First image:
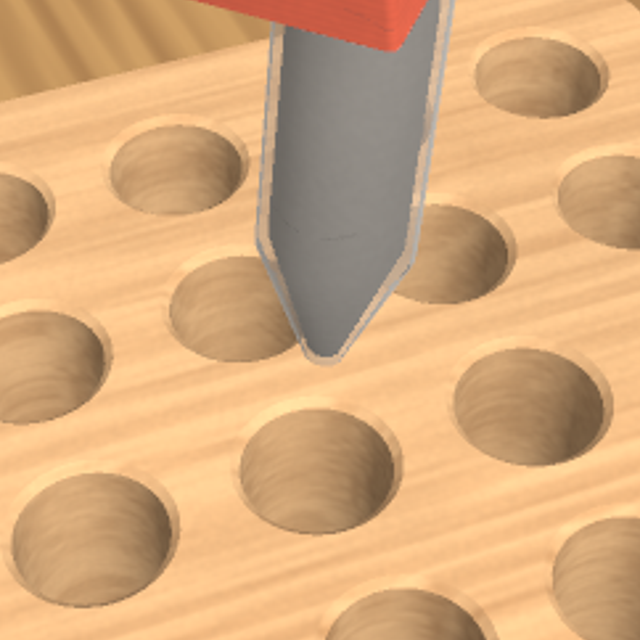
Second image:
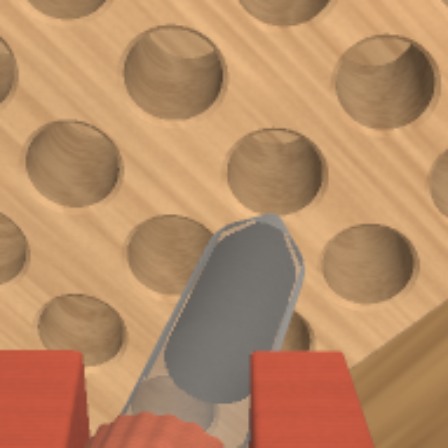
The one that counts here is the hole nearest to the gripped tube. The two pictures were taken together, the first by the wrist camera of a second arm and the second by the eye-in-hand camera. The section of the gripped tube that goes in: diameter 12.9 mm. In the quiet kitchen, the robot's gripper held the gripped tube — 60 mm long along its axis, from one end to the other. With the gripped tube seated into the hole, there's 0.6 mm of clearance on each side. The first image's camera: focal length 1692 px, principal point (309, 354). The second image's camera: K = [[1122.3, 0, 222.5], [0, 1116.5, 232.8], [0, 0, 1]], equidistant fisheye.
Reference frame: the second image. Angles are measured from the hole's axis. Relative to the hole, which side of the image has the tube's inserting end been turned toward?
Right
